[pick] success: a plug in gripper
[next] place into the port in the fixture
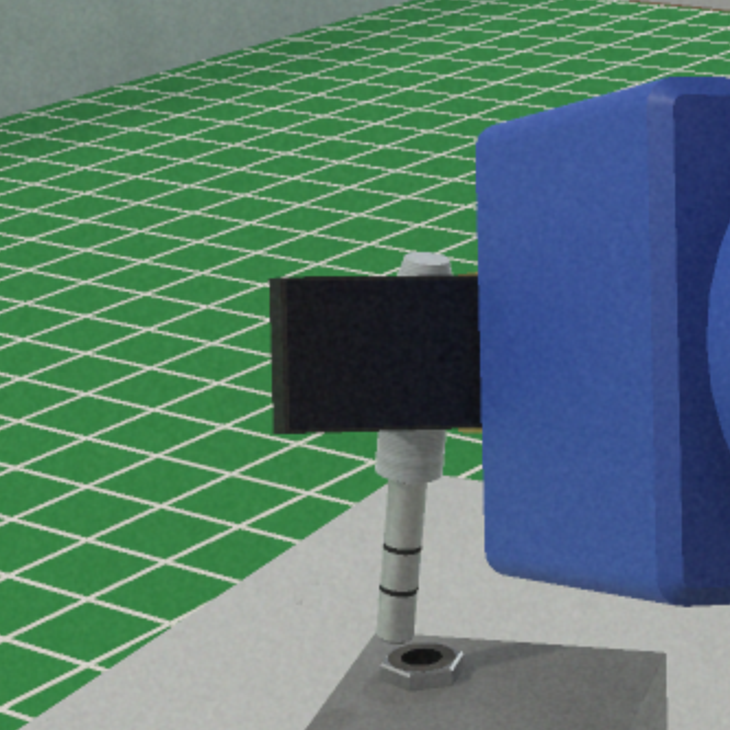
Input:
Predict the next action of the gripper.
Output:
Tilt the plug's rear end 8 degrees to the left, pivoting on its lower end. Move the plug 4 mm to the right and 1 mm further from the camera. Then guide it straight in.
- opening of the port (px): (421,657)
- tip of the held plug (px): (394,639)
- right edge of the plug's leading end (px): (407,639)
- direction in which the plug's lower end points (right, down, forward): [-0.10, 0.93, 0.36]
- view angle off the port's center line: 65 degrees
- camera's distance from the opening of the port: 46.2 cm
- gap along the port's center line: 4 mm
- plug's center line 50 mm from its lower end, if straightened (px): (377,354)
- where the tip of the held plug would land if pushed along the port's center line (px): (395,662)
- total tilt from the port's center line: 8 degrees
